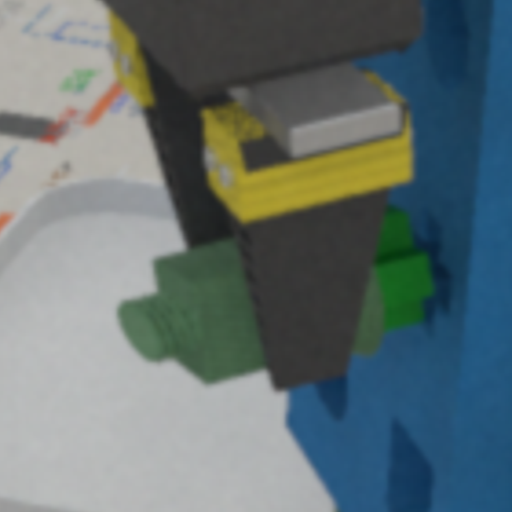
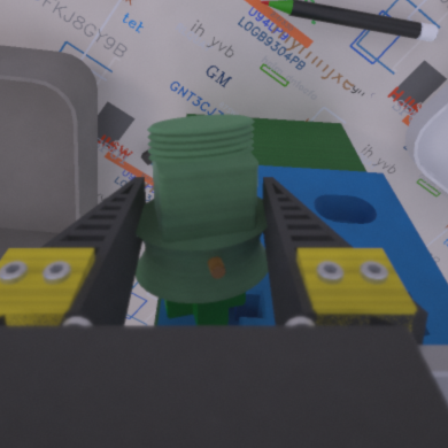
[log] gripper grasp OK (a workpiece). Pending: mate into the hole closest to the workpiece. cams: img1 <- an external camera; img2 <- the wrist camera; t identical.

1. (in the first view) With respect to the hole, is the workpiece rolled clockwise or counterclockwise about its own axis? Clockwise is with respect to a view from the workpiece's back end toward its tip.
Counterclockwise

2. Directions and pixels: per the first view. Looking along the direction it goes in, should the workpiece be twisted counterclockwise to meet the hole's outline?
No.

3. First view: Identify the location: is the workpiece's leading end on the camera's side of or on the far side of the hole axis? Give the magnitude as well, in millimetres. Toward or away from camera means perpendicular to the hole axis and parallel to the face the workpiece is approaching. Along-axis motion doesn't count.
10 mm to the camera's side

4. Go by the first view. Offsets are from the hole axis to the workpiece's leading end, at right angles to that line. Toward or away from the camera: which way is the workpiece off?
Toward the camera

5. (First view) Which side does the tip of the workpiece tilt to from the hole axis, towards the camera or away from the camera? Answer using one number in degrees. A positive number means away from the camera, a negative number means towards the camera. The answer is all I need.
0

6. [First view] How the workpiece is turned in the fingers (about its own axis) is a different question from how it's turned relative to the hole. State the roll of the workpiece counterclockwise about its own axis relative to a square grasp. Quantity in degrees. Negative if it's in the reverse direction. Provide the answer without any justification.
14

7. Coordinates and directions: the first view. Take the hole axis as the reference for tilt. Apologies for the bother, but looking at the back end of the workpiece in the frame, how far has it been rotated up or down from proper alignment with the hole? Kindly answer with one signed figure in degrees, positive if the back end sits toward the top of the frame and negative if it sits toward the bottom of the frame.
-8°

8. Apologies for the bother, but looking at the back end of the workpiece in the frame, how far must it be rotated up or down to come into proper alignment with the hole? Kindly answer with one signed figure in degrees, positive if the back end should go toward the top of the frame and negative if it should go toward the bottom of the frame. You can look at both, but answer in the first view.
+8°
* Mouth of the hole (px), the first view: [427, 272]
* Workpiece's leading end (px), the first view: [408, 261]
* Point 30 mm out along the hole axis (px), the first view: [297, 285]
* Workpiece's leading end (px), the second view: [204, 301]
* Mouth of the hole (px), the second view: [225, 302]
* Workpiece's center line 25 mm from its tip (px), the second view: [203, 235]
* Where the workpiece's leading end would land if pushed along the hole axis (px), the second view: [202, 318]
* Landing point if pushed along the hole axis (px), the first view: [442, 258]
